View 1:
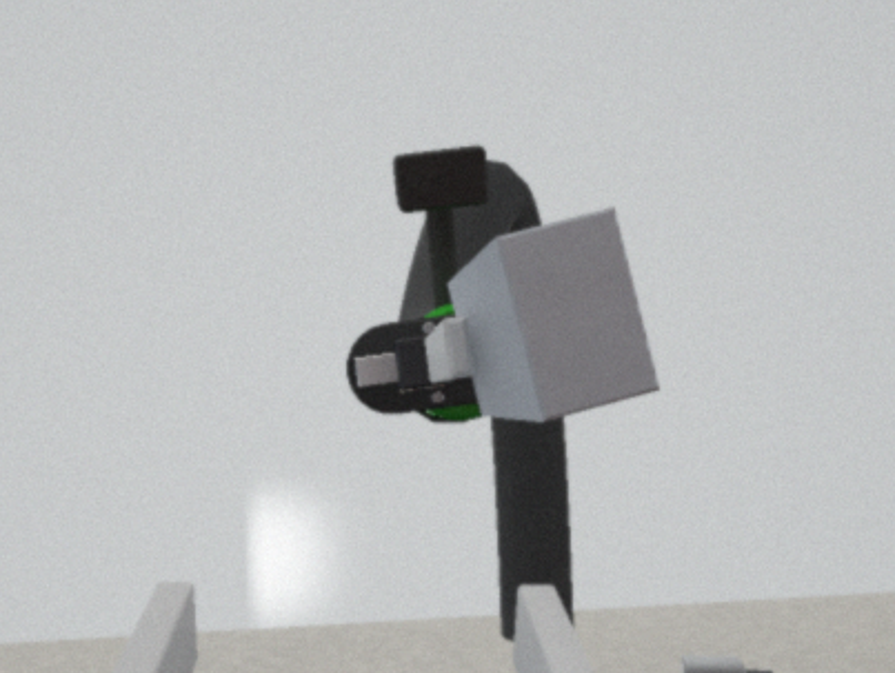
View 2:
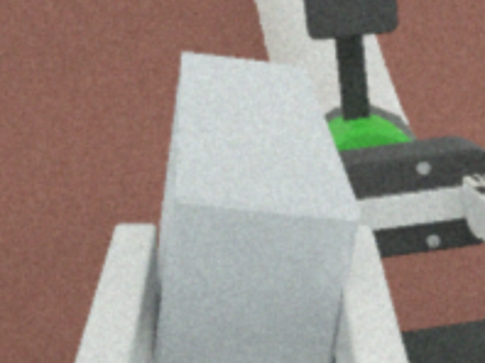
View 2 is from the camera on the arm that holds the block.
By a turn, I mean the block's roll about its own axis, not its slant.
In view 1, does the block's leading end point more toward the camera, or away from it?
Toward

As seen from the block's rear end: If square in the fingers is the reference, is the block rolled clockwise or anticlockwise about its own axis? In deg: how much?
Clockwise, 7°
